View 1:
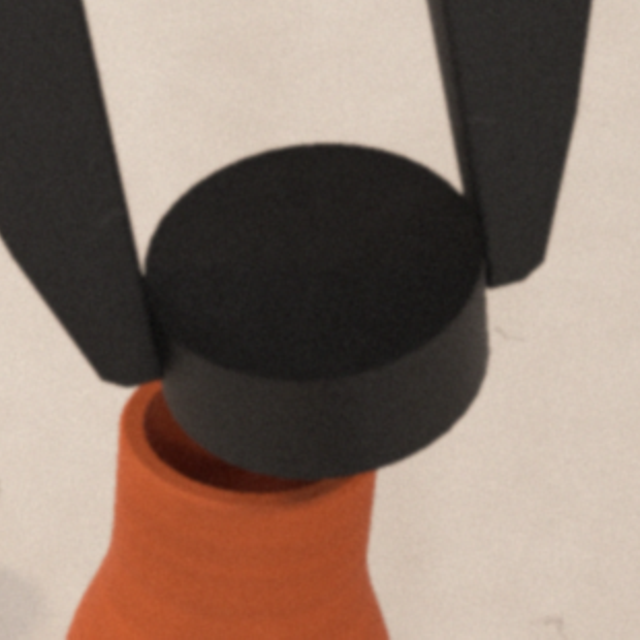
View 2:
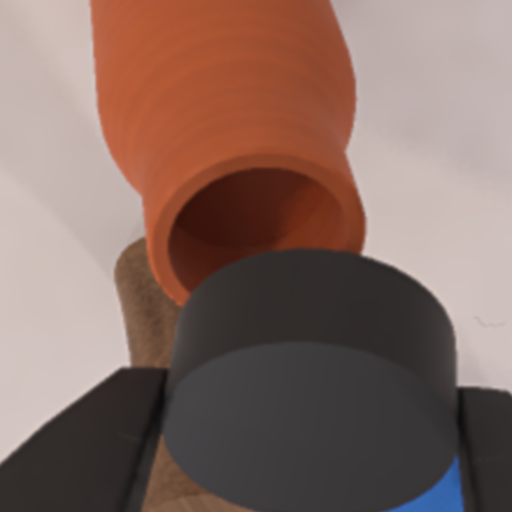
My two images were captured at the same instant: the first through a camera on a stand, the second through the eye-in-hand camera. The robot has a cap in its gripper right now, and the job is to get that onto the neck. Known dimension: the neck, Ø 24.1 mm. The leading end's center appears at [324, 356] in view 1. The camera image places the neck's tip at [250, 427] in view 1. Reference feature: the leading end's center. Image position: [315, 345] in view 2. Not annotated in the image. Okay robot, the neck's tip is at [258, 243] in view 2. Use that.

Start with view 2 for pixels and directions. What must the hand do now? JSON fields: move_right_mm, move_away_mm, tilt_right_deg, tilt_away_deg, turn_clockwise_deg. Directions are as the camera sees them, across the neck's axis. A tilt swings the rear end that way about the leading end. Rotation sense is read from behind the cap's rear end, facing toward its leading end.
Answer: {"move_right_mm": -3.5, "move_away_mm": -6.2, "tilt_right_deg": 13, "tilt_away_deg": -6, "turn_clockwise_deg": 0}
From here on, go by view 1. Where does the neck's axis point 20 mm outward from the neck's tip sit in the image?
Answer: [266, 243]
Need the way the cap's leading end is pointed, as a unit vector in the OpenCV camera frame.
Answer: [0.07, 0.77, 0.63]
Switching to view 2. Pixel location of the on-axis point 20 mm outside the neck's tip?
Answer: [284, 367]
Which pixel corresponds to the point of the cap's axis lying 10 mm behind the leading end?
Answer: [309, 420]
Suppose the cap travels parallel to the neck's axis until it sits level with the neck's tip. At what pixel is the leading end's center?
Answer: [298, 279]
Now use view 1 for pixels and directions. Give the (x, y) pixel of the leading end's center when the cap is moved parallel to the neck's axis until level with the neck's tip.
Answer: [314, 457]
